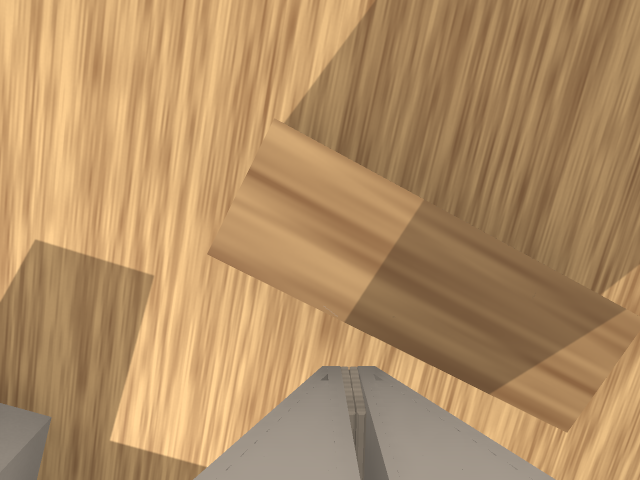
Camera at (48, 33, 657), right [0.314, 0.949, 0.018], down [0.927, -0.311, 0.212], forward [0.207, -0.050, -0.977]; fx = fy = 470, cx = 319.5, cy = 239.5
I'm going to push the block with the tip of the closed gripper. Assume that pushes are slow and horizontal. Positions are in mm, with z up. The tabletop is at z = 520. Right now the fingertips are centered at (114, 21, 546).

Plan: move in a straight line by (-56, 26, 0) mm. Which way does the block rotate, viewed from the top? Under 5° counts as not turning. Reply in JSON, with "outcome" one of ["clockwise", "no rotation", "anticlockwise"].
{"outcome": "clockwise"}

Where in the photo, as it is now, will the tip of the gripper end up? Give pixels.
(382, 158)
